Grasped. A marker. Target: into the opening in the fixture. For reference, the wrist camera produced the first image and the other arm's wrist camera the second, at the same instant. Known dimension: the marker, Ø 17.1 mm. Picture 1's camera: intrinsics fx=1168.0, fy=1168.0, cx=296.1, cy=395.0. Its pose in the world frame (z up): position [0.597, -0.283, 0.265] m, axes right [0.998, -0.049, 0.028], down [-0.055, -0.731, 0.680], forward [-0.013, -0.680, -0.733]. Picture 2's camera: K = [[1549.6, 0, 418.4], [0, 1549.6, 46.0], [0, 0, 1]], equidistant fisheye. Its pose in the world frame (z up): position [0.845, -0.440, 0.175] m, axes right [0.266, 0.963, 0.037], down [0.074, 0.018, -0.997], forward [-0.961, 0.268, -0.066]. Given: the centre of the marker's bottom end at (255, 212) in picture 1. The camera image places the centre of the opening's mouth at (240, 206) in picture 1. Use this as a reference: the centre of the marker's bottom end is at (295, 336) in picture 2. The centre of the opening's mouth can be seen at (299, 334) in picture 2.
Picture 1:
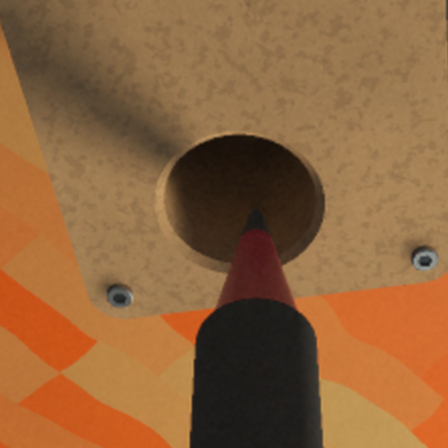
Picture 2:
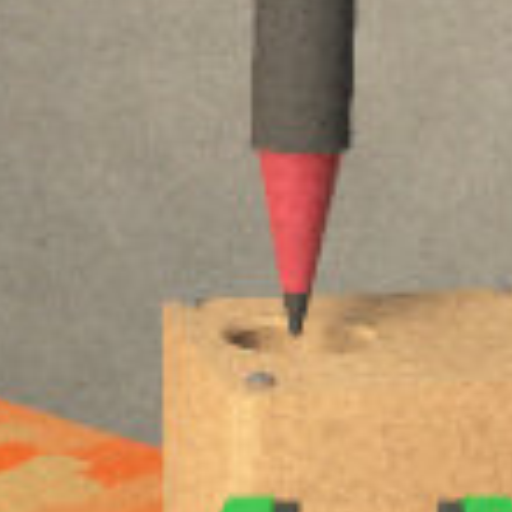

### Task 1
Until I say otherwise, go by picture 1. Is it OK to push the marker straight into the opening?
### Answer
Yes. It's lined up and straight, so push it straight in.
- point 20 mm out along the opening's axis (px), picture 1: (239, 282)
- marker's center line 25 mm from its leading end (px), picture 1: (256, 310)
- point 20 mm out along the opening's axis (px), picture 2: (302, 222)
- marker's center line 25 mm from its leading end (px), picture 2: (299, 193)
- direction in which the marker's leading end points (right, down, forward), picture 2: [-0.04, 1.00, 0.07]
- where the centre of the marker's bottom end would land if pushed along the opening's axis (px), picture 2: (295, 338)
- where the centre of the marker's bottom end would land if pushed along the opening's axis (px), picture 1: (255, 211)

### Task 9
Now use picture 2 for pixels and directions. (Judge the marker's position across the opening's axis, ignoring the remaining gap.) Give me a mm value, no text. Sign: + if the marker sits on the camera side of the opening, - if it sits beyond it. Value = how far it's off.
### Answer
3
